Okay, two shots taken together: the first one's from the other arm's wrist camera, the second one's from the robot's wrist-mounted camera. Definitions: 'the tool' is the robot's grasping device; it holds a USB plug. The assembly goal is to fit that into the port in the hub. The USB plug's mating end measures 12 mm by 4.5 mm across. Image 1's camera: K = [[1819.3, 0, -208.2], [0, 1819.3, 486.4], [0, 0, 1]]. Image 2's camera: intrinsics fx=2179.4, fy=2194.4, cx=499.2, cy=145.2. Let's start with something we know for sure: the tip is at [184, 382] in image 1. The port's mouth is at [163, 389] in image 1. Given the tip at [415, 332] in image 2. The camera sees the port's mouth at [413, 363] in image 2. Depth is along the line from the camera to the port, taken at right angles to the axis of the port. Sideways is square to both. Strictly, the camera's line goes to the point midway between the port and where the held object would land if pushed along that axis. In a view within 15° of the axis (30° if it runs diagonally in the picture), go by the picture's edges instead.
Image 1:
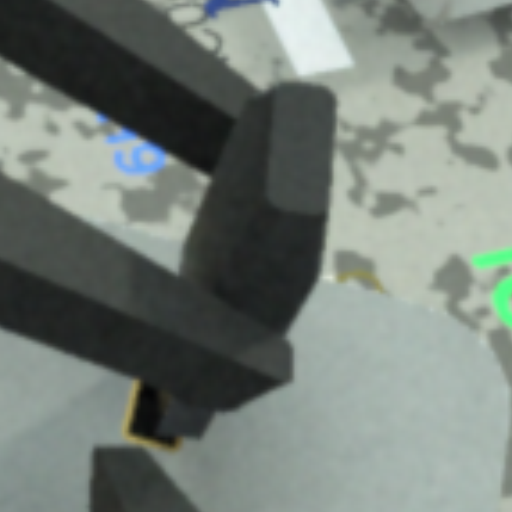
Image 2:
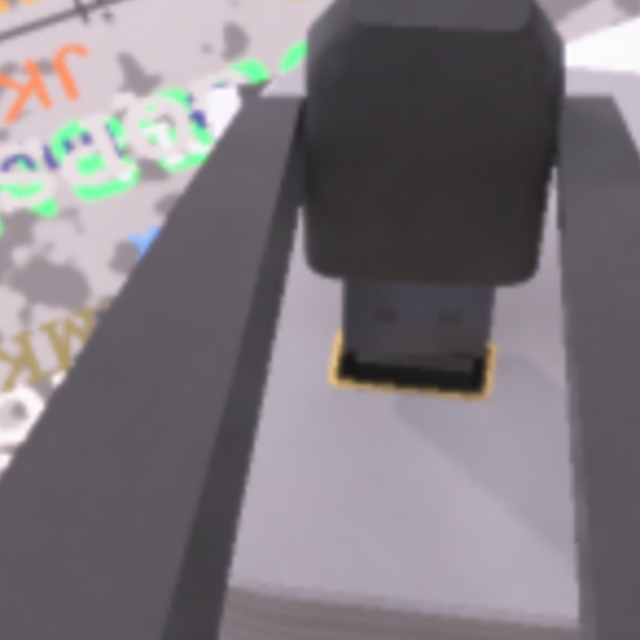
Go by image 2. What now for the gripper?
Tilt the USB plug's top 4° to the left, pivoting on its tip. Twist it 7° clockwise, as seen from its top. Shift the USB plug 0.0016 m toward the viewer. Then slide it straight in.
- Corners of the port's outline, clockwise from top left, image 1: [151, 332], [199, 345], [175, 448], [126, 435]
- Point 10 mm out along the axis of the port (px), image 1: [186, 335]
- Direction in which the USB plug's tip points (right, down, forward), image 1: [-0.03, 0.40, 0.92]
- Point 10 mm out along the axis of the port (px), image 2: [409, 294]
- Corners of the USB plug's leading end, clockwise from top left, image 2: [343, 306], [488, 312], [488, 358], [340, 352]
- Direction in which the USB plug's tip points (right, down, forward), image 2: [-0.07, 0.62, 0.78]
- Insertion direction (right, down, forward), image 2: [0.00, 0.61, 0.79]
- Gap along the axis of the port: 0.0022 m
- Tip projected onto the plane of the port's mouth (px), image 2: [416, 347]
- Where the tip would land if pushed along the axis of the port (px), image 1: [178, 394]
